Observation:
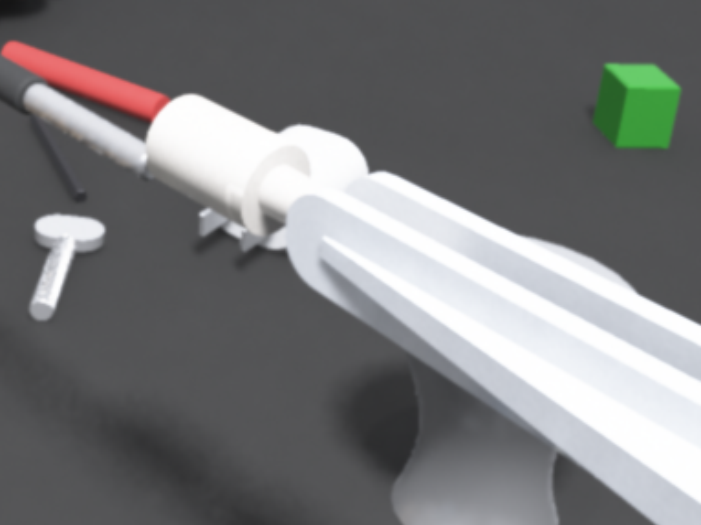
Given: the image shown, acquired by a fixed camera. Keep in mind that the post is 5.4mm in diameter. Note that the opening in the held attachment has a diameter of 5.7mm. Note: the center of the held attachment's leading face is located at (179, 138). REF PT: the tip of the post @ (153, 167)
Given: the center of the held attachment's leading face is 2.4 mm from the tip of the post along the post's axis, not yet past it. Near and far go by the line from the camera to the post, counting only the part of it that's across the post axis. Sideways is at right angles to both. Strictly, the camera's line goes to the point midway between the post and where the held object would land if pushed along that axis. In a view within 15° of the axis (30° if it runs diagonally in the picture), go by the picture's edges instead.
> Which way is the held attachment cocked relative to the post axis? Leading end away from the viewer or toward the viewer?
toward
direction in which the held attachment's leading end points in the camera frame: [-0.64, -0.34, 0.69]
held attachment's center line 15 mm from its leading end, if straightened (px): (241, 172)
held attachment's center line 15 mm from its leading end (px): (243, 172)
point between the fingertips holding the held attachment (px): (321, 213)
